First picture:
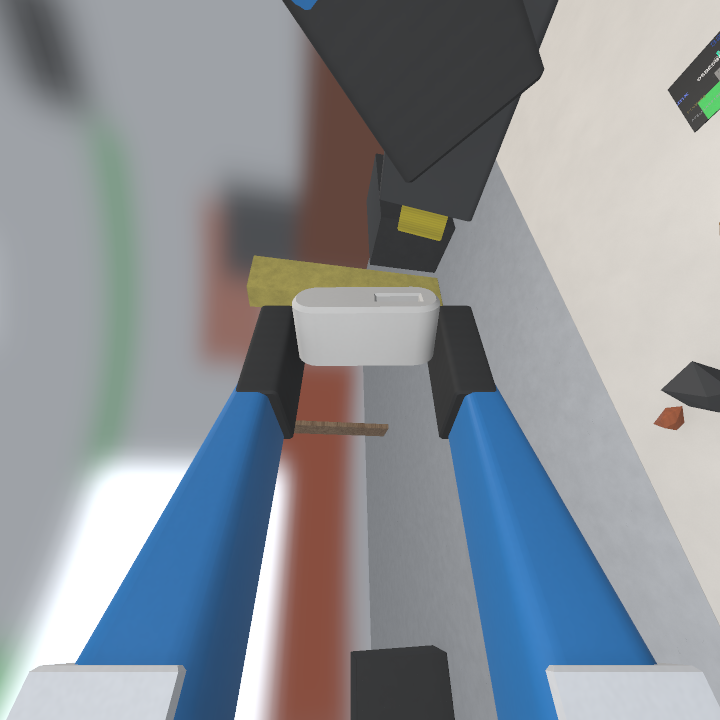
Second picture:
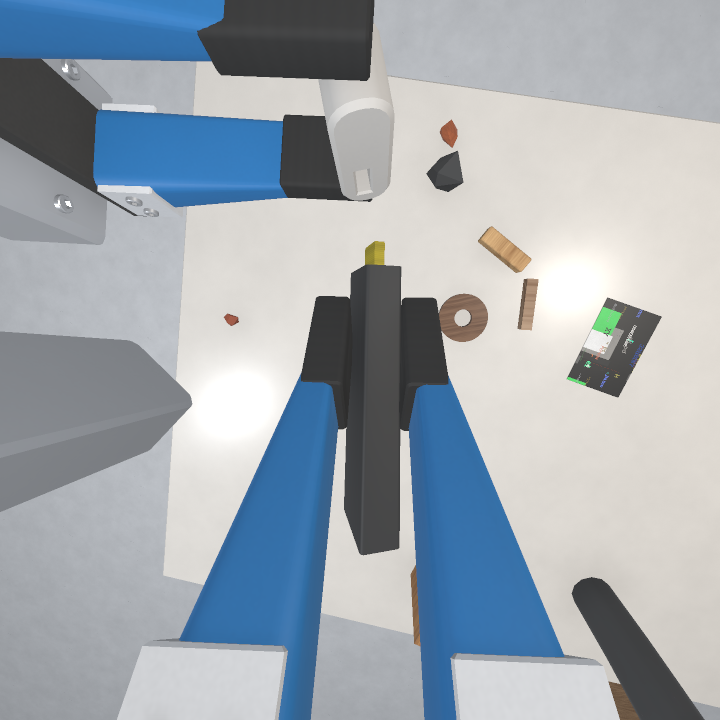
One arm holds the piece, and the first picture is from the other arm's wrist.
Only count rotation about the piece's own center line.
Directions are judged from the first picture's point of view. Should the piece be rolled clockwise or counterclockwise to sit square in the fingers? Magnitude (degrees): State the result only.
counterclockwise, 17°
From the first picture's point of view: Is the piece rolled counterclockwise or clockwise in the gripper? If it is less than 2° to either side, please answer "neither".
clockwise
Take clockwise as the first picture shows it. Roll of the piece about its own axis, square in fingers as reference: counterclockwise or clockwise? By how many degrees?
clockwise, 17°
